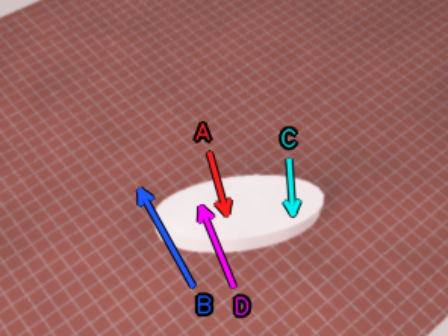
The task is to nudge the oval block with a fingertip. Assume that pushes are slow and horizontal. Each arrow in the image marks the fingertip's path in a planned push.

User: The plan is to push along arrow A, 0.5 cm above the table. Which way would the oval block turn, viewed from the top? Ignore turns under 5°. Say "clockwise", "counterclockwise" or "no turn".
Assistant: counterclockwise
